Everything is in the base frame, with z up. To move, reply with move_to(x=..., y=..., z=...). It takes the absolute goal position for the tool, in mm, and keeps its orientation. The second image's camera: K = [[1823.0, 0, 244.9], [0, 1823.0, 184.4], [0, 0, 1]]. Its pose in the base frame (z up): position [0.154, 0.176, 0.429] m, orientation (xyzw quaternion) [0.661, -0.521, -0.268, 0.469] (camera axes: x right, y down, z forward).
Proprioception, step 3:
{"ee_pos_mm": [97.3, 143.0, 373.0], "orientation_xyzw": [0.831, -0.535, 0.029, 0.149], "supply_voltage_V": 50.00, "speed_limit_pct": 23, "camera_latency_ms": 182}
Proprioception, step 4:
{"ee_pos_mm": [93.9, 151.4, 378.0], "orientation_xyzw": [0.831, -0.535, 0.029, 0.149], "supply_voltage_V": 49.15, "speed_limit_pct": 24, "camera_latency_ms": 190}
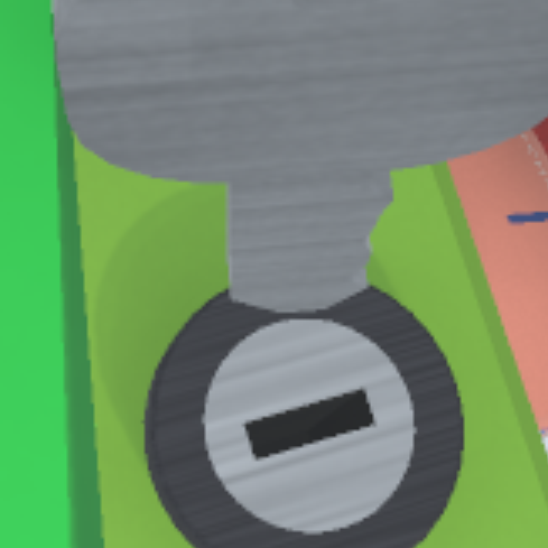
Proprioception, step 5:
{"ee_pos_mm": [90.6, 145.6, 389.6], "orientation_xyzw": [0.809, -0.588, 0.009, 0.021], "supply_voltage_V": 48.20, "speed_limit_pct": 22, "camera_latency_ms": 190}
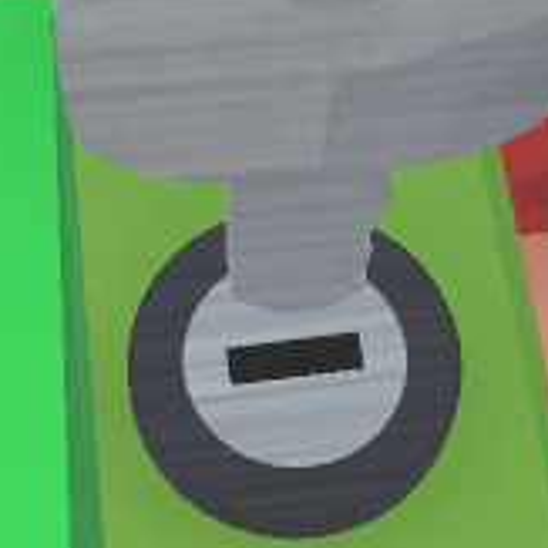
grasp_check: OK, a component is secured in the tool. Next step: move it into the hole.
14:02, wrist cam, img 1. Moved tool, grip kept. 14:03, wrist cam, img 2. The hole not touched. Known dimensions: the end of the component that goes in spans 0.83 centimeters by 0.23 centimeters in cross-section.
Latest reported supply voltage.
48.20 V

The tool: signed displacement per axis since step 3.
[-6.7, 2.6, 16.6]

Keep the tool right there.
move_to(x=90.6, y=145.6, z=389.6)

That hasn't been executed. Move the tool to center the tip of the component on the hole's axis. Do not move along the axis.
move_to(x=90.6, y=145.6, z=389.7)
